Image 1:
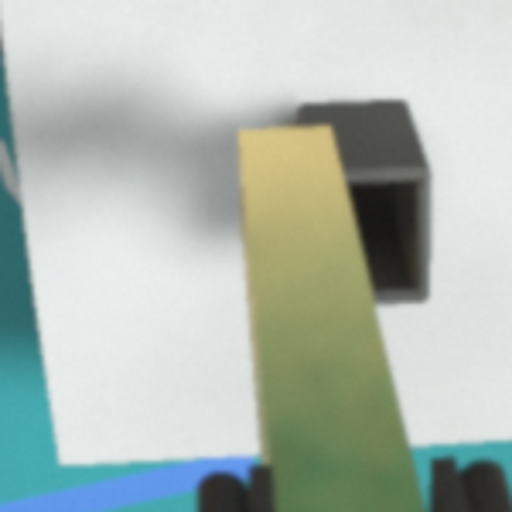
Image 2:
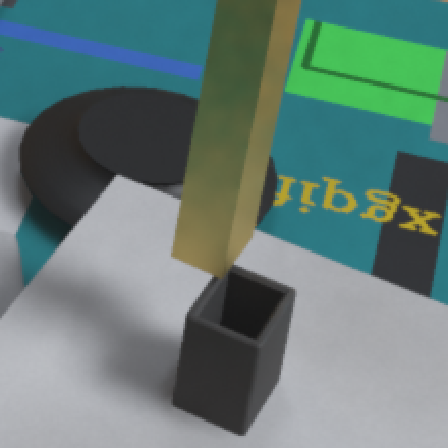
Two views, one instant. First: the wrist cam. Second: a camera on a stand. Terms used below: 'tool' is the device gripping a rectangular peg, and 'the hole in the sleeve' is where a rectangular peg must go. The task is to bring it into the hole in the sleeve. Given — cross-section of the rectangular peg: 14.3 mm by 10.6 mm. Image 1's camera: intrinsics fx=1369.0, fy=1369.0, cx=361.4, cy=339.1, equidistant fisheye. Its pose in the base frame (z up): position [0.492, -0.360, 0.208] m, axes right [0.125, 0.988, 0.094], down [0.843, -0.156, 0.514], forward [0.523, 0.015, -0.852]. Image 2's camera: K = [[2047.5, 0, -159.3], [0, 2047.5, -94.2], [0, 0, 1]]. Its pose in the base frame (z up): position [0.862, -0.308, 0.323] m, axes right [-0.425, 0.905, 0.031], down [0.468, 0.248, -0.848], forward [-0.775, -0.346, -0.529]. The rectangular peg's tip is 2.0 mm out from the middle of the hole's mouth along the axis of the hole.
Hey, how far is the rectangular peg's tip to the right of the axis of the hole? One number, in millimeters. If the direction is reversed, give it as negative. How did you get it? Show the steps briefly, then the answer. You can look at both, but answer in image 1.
Tip at (285, 184), hole at (370, 240)
Gap along the axis ≈ 2.0 mm
Pushed straight in, it lands at (284, 177)
Its miss has a component of 74.4 px to the left
Scale that way ≈ 8.36 px/mm
Offset = 74.4 / 8.36 = 8.9 mm
=> -8.9
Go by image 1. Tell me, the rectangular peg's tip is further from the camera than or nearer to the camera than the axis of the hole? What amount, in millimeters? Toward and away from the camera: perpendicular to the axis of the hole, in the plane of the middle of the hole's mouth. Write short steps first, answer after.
Image 1: tip at (285, 184), hole at (370, 240)
Image 2: tip at (211, 247), hole at (242, 302)
Let g be the gap along the axis, d the offset away from image 1's camera, and s the offset to the right in image 1
s ≈ -8.9 mm
In image 1 it looks -8.5 mm out along the axis: 0.46 g + 0.89 d + 0.05 s = -8.5
In image 2 it looks 8.9 mm out along the axis: 0.75 g - 0.66 d - 0.09 s = 8.9
Solving: g = 1.9 mm, d = -10.1 mm
=> nearer, 10.1 mm
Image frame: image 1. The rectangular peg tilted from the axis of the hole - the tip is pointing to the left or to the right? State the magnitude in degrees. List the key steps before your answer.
Tip at (285, 184)
50 mm back along its center line: (323, 427)
If it were straight, that would be at (312, 429)
The difference has a component of 11.8 px to the right
At about 11.74 px/mm, that's 11.8 / 11.74 = 1.0 mm
Its back end leans asin(1.0 / 50) = 1° that way, so its tip points to the left
=> left, 1°
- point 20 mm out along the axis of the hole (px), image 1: (388, 323)
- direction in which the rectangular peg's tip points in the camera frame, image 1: [-0.11, -0.51, 0.85]
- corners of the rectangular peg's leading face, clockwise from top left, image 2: (202, 216), (252, 238), (221, 279), (170, 256)
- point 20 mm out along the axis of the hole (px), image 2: (256, 219)
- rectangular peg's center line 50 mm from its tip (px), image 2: (252, 35)
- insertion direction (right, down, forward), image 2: [-0.03, 0.85, 0.53]
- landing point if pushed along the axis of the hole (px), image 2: (210, 255)
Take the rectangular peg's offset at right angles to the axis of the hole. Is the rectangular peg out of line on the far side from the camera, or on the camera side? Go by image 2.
On the far side from the camera, 11.4 mm.
